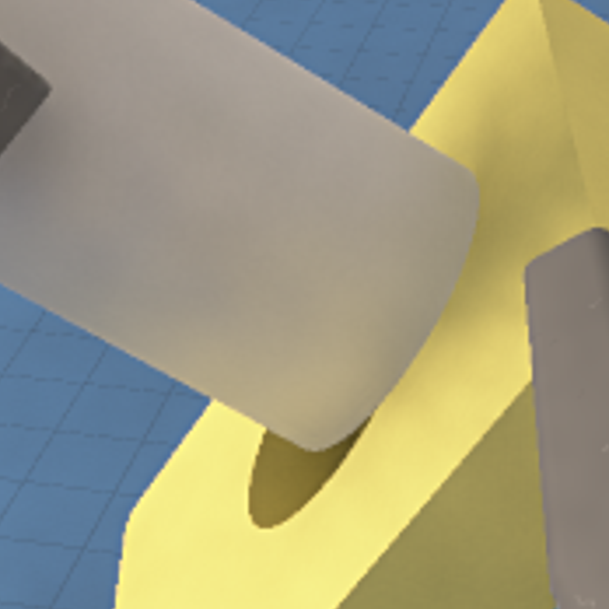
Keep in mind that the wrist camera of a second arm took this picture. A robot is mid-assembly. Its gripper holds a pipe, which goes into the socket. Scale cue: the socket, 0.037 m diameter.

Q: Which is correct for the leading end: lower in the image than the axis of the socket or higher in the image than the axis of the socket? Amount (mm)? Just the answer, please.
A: higher, 10.9 mm
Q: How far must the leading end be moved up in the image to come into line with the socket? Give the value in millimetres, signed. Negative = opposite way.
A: -10.9
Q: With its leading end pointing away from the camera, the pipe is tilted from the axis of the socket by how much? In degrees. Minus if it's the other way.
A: 1
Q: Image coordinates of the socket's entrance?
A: x=331, y=389
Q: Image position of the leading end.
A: x=381, y=309
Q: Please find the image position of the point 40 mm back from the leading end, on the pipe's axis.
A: x=81, y=136
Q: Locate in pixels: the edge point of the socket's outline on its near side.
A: x=372, y=417
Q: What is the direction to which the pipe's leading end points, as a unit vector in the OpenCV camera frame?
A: [0.86, 0.43, 0.28]
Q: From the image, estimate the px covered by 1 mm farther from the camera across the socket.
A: 2.5
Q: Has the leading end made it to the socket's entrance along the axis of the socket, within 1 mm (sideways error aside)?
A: yes
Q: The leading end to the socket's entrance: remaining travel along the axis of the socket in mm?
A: 0.6 mm
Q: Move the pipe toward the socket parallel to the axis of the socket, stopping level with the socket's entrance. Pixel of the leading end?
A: x=385, y=311
